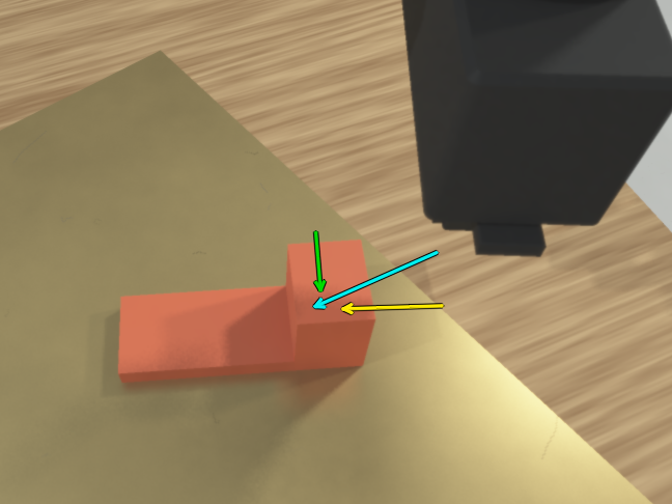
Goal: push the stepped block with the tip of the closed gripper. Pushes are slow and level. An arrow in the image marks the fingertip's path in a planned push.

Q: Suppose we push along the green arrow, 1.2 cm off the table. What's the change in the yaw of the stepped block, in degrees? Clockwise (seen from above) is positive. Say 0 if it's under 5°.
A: 26
